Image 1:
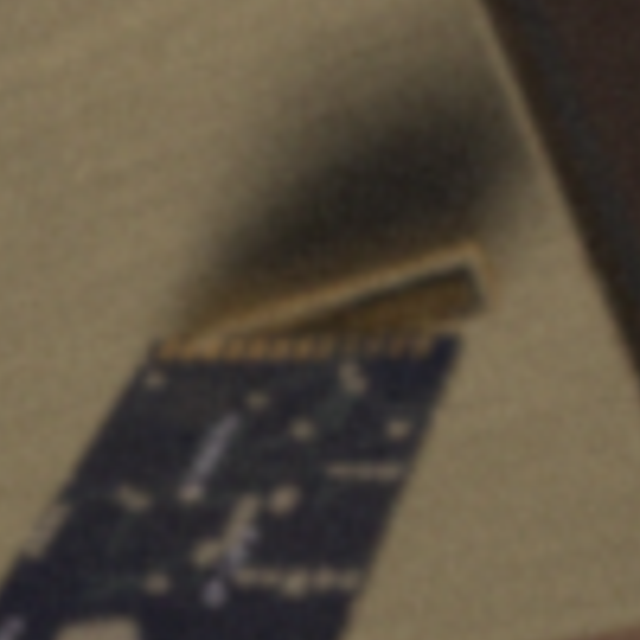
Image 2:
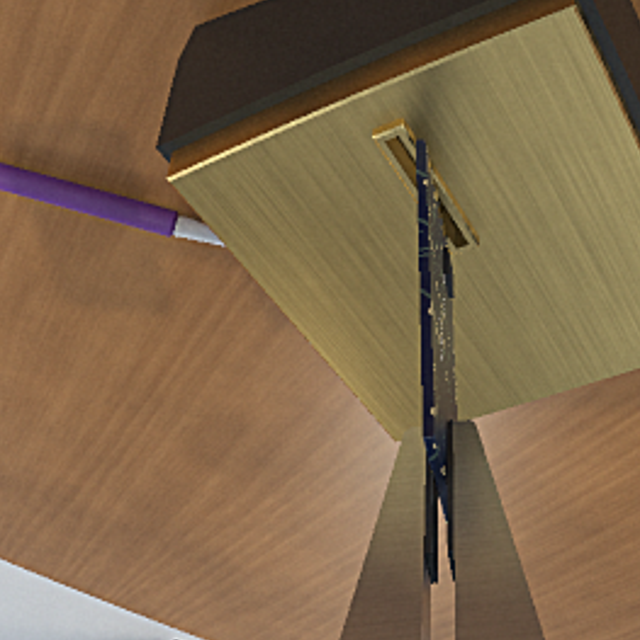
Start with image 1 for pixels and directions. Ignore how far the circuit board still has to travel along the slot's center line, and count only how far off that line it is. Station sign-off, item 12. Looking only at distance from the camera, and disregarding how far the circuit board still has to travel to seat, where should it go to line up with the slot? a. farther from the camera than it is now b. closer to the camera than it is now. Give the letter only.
b
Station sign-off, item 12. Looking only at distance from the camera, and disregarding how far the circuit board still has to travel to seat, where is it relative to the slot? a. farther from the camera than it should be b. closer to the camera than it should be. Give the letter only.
a
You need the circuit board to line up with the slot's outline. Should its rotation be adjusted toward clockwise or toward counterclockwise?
It should be adjusted toward counterclockwise.
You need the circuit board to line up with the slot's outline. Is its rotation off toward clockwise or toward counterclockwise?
It's off toward clockwise.
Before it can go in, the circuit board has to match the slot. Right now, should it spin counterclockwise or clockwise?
counterclockwise
